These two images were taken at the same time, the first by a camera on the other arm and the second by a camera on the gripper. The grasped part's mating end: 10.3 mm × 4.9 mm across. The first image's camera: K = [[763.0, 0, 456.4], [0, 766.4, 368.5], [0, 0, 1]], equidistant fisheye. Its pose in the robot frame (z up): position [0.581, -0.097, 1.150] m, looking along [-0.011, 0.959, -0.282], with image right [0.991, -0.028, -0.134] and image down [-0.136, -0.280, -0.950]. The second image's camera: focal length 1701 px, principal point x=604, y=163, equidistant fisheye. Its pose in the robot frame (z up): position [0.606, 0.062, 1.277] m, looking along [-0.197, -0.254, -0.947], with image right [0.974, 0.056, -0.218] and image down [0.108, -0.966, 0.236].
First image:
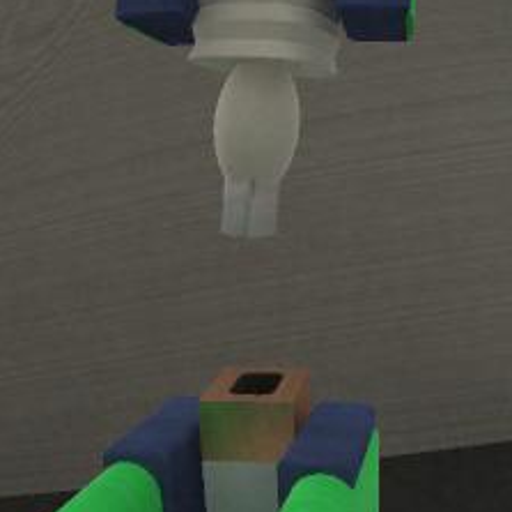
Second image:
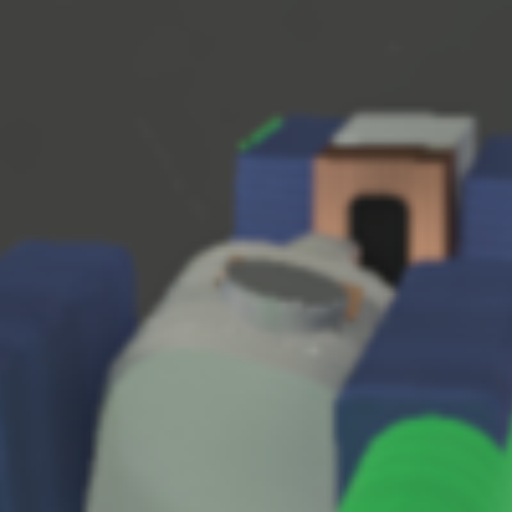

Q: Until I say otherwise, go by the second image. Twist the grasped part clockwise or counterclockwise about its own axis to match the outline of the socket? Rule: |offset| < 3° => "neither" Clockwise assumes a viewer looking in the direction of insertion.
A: counterclockwise
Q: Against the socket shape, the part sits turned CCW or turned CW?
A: CW
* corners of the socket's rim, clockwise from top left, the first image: x=244, y=372, x=283, y=373, x=271, y=394, x=228, y=393
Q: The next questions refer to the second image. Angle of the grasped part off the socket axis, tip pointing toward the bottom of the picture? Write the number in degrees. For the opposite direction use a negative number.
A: 0.2
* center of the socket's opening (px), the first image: x=257, y=383
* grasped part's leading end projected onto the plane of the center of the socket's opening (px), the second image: x=366, y=227
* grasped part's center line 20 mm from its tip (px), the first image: x=260, y=97
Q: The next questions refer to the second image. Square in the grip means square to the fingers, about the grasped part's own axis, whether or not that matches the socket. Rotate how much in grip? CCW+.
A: +13.8°
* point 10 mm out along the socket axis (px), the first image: x=255, y=315
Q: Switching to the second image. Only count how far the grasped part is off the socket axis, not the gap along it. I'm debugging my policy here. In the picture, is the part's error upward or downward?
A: Upward
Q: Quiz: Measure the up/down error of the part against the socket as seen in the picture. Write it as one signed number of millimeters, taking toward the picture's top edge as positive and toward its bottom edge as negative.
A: +2.5 mm
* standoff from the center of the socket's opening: 21.4 mm
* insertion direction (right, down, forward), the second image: [0.05, -0.22, 0.97]
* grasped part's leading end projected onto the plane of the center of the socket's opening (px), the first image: x=251, y=378
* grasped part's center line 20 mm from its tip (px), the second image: x=288, y=360
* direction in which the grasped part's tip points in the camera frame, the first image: [-0.11, 0.96, 0.24]
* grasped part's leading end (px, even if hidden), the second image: x=322, y=287
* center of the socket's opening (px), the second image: x=379, y=250
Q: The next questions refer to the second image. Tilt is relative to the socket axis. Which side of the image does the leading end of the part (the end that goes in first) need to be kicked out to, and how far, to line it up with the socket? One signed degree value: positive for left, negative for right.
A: -4.2°
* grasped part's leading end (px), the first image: x=248, y=235
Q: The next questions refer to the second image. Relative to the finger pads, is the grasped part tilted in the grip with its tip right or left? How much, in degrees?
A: 4.2° left
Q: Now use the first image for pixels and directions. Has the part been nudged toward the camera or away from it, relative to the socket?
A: Away from it
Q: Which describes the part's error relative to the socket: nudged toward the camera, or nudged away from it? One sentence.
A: It's nudged away from the camera.
